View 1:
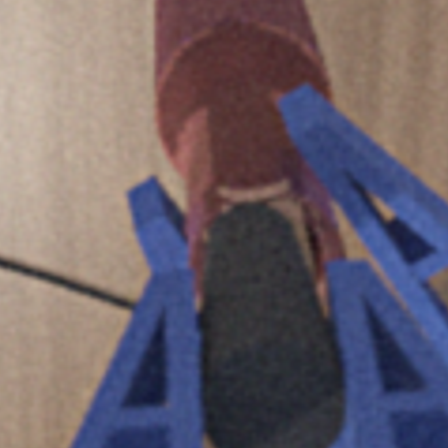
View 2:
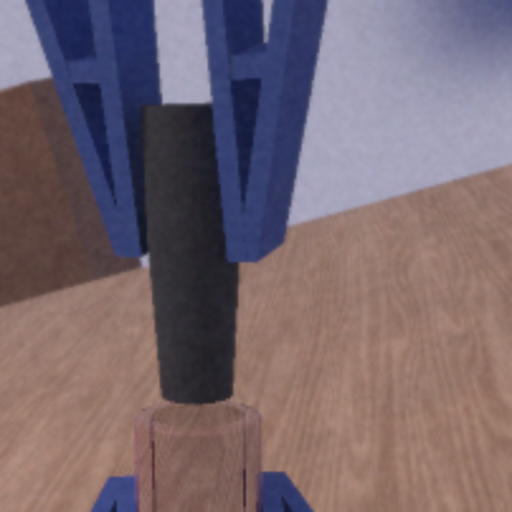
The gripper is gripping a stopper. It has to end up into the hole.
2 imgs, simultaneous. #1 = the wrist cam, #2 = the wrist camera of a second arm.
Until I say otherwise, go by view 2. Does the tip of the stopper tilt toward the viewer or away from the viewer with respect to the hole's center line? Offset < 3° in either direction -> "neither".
neither
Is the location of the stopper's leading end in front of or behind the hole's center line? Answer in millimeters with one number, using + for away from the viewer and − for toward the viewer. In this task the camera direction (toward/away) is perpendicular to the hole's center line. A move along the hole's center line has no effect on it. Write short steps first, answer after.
View 2: tip at [197, 395], hole at [197, 414]
View 1: tip at [251, 244], hole at [267, 264]
Let g be the gap along the axis, d the offset away from view 2's camera, and s the offset to the right in view 2
s ≈ 0.0 mm
In view 2 it looks 2.5 mm out along the axis: 0.96 g + 0.26 d = 2.5
In view 1 it looks -2.3 mm out along the axis: 0.38 g - 0.86 d - 0.34 s = -2.3
Solving: g = 1.7 mm, d = 3.4 mm
=> 3.4
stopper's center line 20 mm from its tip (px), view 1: [262, 325]
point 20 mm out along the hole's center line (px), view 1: [279, 346]
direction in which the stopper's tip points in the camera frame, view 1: [-0.01, -0.32, 0.95]
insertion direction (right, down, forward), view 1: [-0.01, -0.32, 0.95]
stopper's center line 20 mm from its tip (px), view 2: [194, 241]
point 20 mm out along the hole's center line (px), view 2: [194, 258]
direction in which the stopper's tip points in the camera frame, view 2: [0.03, 0.97, 0.24]
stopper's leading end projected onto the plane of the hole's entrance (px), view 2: [197, 407]
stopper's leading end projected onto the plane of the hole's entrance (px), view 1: [251, 238]
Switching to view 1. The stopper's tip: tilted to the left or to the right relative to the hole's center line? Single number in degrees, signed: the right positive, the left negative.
0
